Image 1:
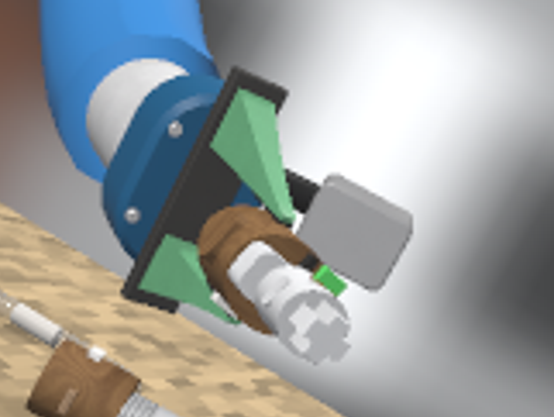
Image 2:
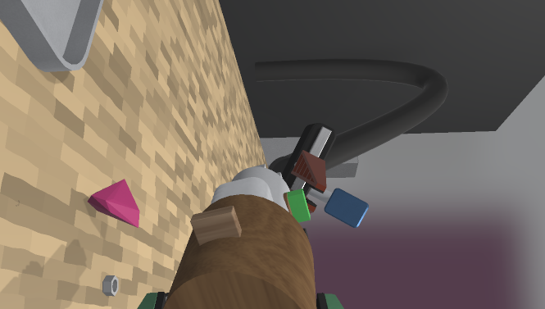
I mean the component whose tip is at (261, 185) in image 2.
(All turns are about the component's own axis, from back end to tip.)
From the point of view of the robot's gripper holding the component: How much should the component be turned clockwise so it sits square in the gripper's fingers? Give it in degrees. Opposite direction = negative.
17

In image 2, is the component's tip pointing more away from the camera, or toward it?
Away

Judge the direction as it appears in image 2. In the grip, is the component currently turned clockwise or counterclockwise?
Counterclockwise
